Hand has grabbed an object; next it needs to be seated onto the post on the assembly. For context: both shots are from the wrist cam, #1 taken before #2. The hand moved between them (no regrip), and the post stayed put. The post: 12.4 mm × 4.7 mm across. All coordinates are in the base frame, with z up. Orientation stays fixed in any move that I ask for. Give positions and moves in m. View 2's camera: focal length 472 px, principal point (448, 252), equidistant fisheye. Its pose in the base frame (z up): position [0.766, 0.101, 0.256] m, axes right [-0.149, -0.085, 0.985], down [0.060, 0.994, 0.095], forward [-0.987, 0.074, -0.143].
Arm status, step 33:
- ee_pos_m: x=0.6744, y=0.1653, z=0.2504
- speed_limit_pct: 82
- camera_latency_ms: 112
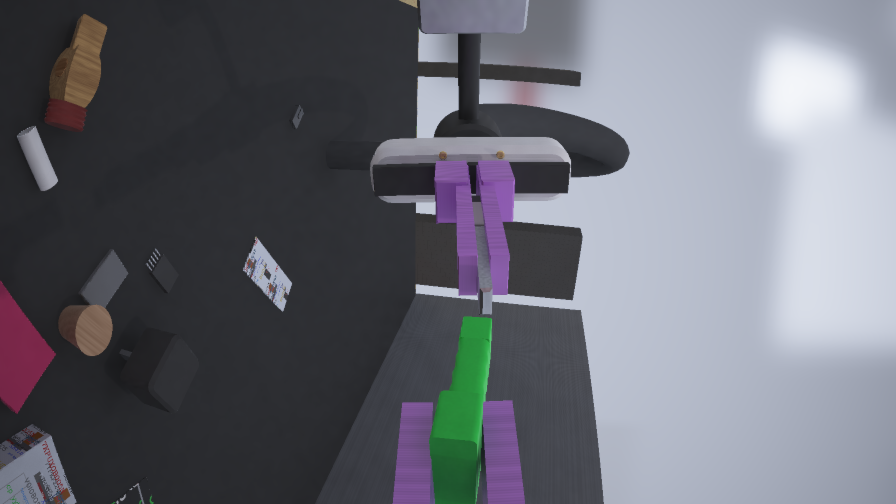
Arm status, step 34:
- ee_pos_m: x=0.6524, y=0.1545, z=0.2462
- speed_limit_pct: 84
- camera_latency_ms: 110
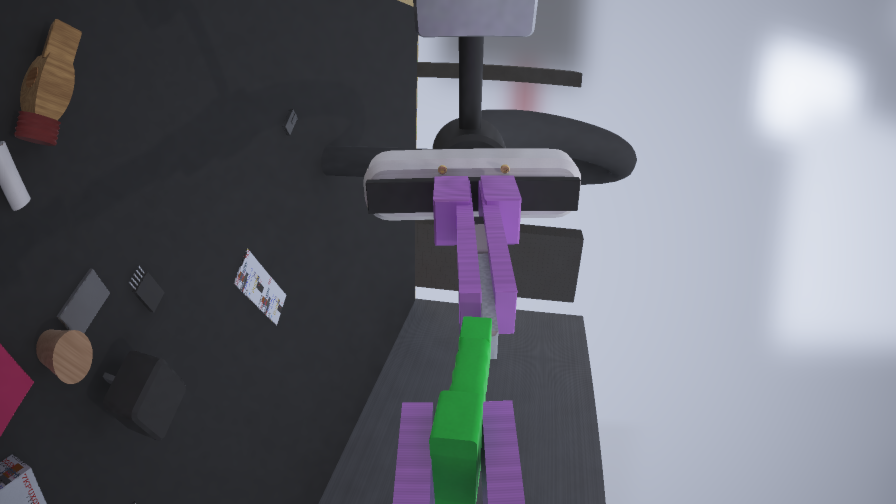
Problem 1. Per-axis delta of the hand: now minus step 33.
x=-0.0220, y=-0.0108, z=-0.0042

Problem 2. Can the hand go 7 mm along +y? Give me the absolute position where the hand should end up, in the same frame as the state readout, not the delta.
x=0.6524, y=0.1615, z=0.2462
